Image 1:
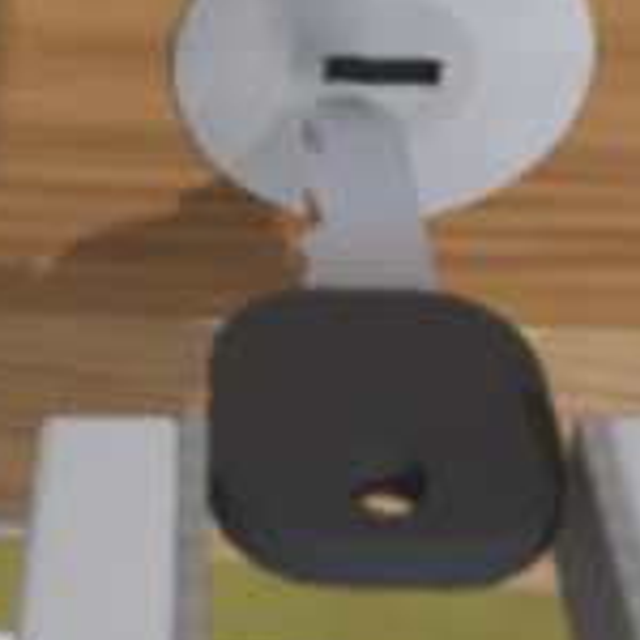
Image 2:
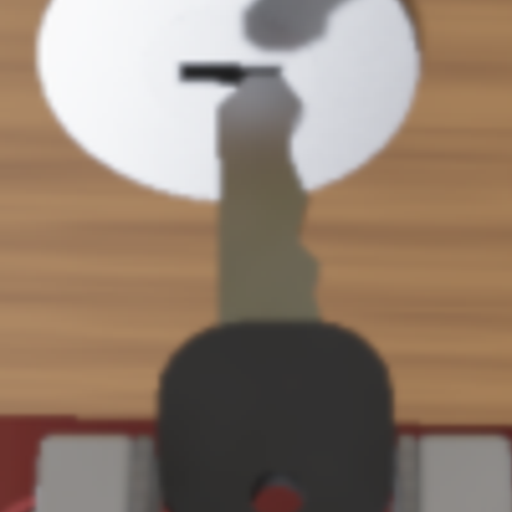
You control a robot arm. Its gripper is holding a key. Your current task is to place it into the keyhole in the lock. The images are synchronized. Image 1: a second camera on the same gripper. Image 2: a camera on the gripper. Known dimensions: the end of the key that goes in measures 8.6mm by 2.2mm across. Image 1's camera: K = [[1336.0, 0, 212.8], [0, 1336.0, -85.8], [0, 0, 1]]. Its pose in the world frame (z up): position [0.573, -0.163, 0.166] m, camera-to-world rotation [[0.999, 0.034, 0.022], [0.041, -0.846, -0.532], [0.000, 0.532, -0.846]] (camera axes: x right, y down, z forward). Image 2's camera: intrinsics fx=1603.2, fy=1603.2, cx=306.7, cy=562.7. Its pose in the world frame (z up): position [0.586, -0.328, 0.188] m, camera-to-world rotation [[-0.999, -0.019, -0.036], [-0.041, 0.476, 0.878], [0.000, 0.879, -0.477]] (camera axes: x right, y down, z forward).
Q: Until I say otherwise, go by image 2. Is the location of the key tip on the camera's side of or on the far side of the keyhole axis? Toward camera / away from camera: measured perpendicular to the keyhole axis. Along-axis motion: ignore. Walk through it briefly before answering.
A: Image 2: tip at [267, 81], keyhole at [229, 73]
Image 1: tip at [342, 108], keyhole at [382, 70]
Let g be the gap along the axis, d the offset away from image 2's camera, and s the offset to the right in image 2
s ≈ 3.2 mm
In image 2 it looks 0.5 mm out along the axis: 0.7 g + 0.71 d - 0.01 s = 0.5
In image 1 it looks 2.3 mm out along the axis: 0.63 g - 0.75 d - 0.19 s = 2.3
Solving: g = 2.5 mm, d = -1.7 mm
So: Camera's side
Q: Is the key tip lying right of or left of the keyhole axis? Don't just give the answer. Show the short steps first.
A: Tip at [267, 81], keyhole at [229, 73]
Gap along the axis ≈ 2.5 mm
Pushed straight in, it lands at [267, 59]
Its miss has a component of 37.2 px right
Scale that way ≈ 11.77 px/mm
Offset = 37.2 / 11.77 = 3.2 mm
So: Right
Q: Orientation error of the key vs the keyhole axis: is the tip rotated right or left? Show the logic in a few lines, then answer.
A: Tip at [267, 81]
30 mm back along its center line: [275, 408]
If it were straight, that would be at [262, 376]
The difference has a component of 15.1 px right
At about 13.1 px/mm, that's 15.1 / 13.1 = 1.2 mm
Its back end leans asin(1.2 / 30) = 2° that way, so its tip points left
So: Left
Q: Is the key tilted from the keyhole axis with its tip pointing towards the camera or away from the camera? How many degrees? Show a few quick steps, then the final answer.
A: Tip at [267, 81]
30 mm back along its center line: [275, 408]
If it were straight, that would be at [262, 376]
The difference has a component of 36.8 px away from the camera
At about 7.47 px/mm, that's 36.8 / 7.47 = 4.9 mm
Its back end leans asin(4.9 / 30) = 9° that way, so its tip points towards the camera
So: 9 degrees towards
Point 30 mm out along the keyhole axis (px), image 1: [438, 399]
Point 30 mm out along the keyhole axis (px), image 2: [220, 361]
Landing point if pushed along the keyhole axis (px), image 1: [339, 87]
